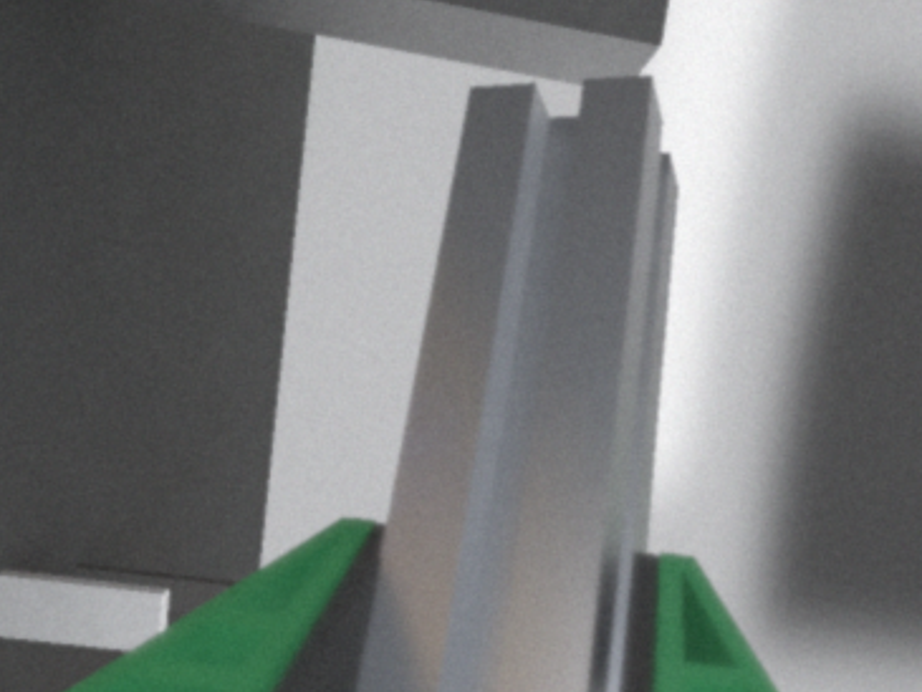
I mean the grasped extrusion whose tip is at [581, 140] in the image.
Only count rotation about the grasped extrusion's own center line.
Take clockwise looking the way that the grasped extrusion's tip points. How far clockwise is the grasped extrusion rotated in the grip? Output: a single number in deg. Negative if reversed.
-12.3
